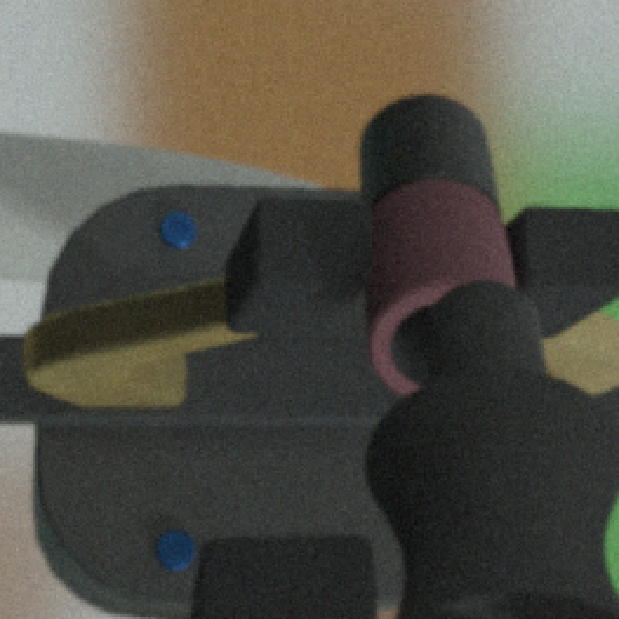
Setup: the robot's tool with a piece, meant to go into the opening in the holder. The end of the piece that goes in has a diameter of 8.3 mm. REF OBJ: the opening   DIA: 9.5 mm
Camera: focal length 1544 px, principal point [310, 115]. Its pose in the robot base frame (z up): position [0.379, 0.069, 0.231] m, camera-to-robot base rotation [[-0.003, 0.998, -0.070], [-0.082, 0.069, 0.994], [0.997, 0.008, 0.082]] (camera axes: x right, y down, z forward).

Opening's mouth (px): [445, 346]
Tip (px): [482, 322]
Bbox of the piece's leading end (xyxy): [428, 280, 536, 362]
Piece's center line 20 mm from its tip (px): [501, 530]
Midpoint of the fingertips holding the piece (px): [501, 586]
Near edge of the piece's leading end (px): [477, 280]
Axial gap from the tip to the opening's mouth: 12.2 mm
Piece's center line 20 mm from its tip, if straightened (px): [512, 522]
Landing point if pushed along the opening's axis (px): [468, 227]
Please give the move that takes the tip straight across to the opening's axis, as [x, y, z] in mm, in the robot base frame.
[10.0, 6.9, -0.7]
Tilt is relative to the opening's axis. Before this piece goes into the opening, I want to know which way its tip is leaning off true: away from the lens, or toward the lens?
Toward the lens
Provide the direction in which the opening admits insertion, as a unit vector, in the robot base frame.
[-0.57, 0.82, 0.07]
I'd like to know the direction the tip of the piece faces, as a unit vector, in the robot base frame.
[-0.59, 0.80, 0.10]
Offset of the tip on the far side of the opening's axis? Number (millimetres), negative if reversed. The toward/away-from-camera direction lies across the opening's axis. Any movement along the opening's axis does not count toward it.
-11.8
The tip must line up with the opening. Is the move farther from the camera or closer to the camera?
Farther
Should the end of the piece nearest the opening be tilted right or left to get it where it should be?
left
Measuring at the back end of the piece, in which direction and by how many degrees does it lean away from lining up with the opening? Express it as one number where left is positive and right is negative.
+2.1°
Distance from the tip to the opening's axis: 12.2 mm
